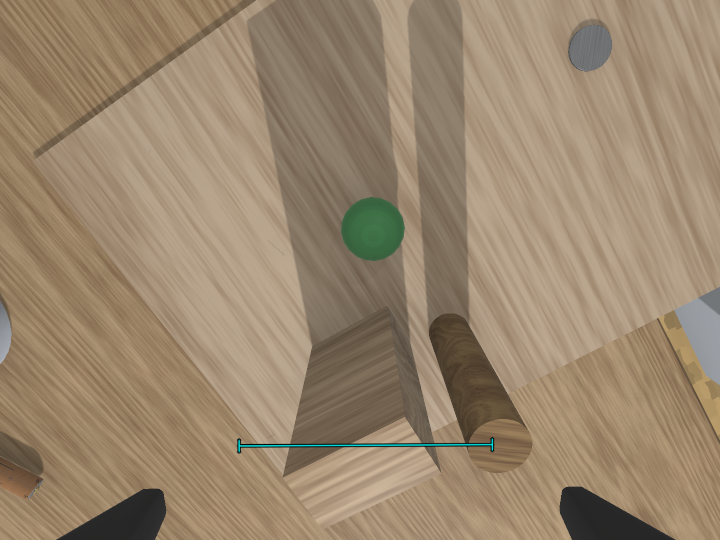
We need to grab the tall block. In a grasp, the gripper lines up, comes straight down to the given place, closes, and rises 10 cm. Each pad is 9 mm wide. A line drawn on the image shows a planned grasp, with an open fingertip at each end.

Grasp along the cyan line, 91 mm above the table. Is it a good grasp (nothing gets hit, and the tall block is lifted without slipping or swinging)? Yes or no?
No
